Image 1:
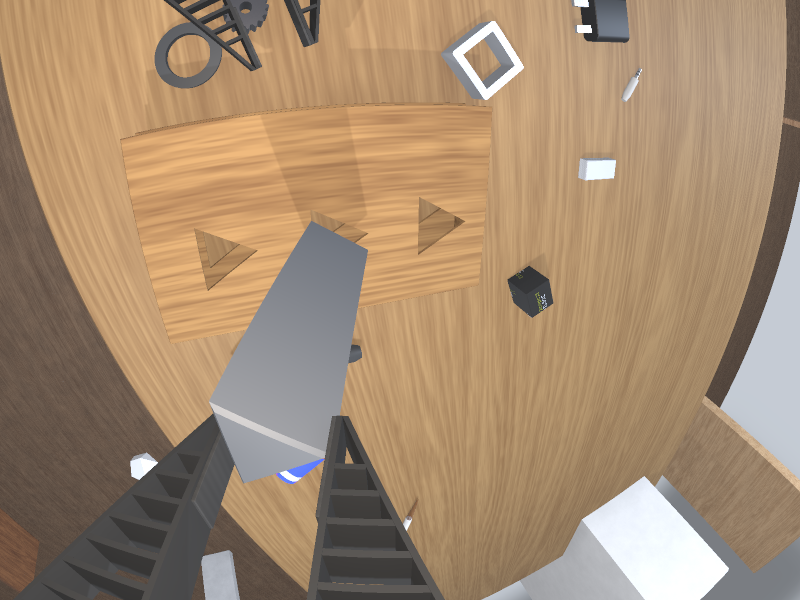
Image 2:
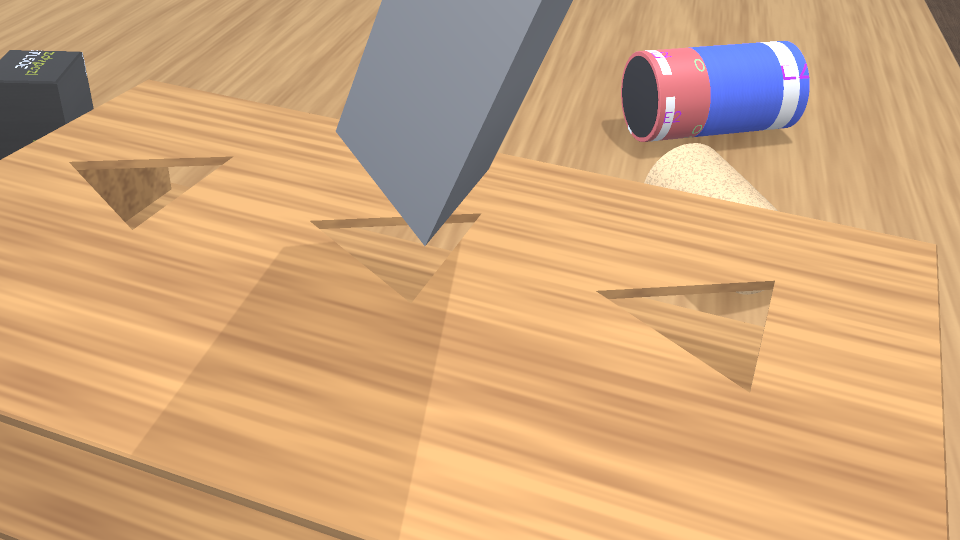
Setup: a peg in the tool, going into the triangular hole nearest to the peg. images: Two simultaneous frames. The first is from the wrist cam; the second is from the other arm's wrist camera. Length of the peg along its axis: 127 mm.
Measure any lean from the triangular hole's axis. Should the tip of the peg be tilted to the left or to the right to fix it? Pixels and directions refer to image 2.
The tip should be tilted to the right.
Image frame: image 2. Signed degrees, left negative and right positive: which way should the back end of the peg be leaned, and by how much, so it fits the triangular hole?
-19°
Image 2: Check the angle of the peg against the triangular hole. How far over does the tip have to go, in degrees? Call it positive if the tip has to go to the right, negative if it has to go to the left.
+19°
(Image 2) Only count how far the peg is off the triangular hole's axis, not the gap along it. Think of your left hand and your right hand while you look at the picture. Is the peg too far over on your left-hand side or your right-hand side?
It's too far over on the right-hand side.
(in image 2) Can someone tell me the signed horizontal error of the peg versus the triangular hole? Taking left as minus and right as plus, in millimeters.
+2.8 mm
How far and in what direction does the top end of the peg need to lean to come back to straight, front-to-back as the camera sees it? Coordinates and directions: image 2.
10° away from the camera
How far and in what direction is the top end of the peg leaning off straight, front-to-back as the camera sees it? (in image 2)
10° toward the camera
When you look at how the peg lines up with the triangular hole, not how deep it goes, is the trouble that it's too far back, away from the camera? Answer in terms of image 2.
No
